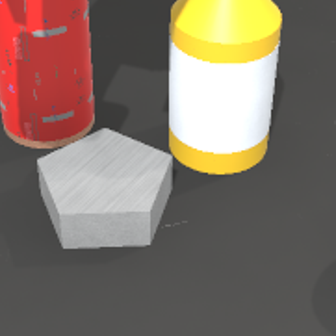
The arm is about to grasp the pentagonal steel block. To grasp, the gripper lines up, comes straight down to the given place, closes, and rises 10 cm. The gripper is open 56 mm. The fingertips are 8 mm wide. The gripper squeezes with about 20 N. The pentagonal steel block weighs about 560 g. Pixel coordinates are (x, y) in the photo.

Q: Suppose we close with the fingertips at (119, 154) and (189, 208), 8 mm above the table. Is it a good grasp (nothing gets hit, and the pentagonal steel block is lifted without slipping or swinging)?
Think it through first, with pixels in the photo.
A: Way in: a finger hits the pentagonal steel block at (118, 134).
Answer: No
